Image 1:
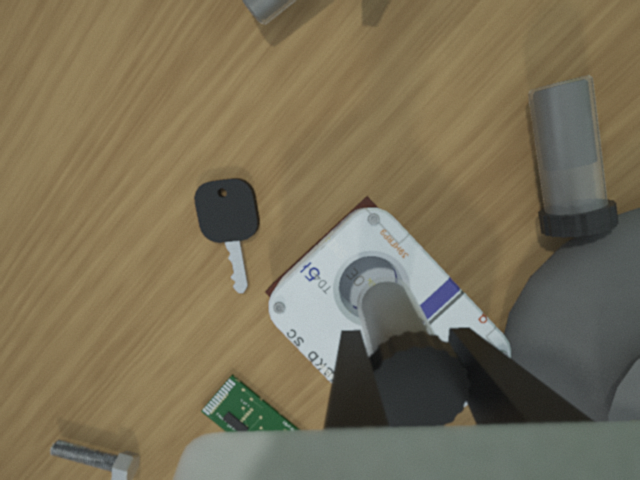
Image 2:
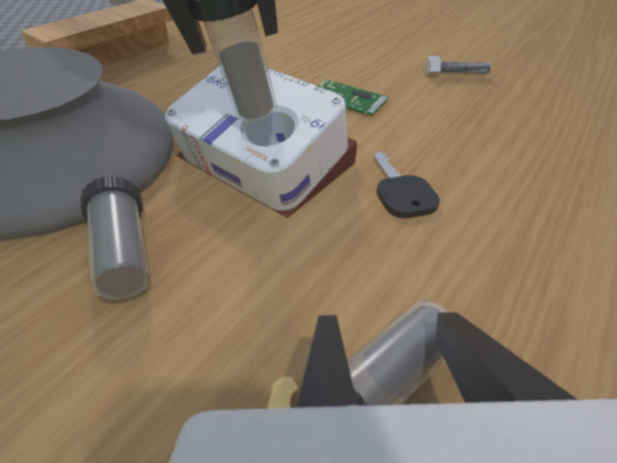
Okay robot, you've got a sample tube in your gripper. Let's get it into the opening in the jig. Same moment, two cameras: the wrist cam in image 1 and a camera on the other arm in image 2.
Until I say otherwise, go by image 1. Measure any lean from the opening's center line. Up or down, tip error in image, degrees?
Up 13°

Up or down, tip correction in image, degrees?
Down 13°

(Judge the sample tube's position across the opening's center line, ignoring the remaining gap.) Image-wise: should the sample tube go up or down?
Up

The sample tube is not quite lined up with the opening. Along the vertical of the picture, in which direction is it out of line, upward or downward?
Downward

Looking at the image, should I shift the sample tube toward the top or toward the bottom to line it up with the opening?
Shift it toward the top of the image.

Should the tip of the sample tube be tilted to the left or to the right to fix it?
The tip should be tilted to the right.

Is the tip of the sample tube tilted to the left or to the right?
The tip is tilted to the left.

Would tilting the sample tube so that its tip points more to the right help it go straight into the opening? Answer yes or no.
yes

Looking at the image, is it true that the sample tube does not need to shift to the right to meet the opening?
Yes

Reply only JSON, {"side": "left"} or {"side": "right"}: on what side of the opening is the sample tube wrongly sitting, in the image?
{"side": "right"}

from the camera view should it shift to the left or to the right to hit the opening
to the left
